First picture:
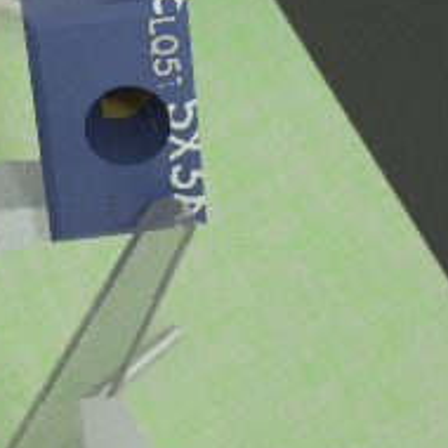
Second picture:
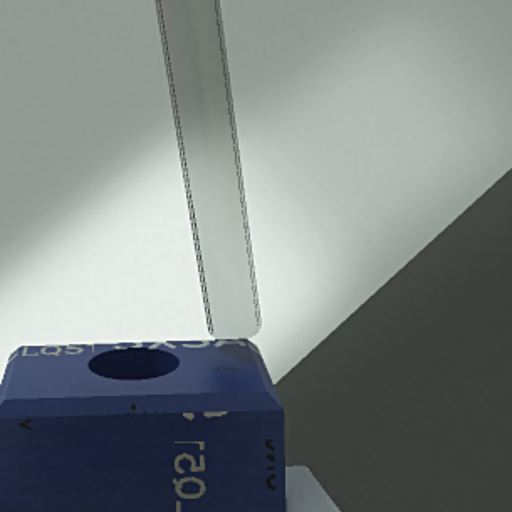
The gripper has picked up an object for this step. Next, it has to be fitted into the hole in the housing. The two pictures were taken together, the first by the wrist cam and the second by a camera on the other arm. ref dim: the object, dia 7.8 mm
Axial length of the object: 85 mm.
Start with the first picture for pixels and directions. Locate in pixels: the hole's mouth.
[127, 126]
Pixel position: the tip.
[170, 221]
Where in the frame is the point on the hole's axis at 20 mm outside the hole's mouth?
[144, 182]
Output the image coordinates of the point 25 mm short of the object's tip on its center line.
[136, 285]
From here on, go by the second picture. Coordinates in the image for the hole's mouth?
[133, 363]
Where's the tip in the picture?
[234, 325]
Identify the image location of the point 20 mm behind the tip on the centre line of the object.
[217, 208]
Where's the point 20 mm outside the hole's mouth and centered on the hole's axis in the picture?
[127, 226]
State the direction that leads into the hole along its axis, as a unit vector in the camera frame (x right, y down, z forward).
[0.06, 0.98, 0.17]
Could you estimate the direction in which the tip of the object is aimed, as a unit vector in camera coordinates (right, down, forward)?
[0.20, 0.87, 0.45]
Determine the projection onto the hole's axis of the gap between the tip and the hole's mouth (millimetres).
3
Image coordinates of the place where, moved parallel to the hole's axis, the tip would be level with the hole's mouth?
[235, 348]
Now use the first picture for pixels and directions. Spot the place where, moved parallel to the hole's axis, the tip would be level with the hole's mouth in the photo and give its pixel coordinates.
[167, 211]
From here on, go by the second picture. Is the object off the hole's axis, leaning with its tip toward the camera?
no
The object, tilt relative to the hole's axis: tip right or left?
right
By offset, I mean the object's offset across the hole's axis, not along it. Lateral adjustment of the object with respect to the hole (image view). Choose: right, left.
Left
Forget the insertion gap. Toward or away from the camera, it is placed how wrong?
Too far away from the camera
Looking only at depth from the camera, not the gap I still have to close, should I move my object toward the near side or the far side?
Toward the near side.
